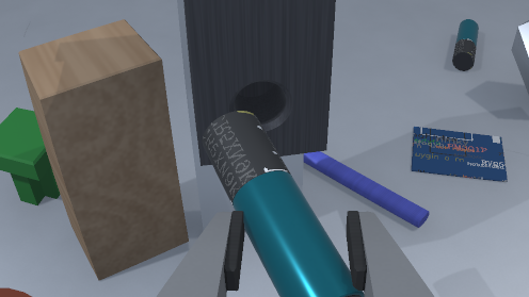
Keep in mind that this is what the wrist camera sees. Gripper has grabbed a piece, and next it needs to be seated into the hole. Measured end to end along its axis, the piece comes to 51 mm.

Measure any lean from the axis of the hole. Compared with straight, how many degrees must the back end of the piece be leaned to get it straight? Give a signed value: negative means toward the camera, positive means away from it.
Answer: -13°
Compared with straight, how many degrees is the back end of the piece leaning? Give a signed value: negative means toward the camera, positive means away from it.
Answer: +13°
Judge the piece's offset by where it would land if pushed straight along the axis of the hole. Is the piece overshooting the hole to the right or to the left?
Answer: left
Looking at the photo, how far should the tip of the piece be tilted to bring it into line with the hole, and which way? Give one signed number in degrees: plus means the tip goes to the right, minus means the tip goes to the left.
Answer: 13°
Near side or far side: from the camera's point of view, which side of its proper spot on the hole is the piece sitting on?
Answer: Near side
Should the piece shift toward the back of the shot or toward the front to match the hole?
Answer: Toward the back
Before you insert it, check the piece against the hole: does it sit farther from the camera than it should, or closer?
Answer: Closer
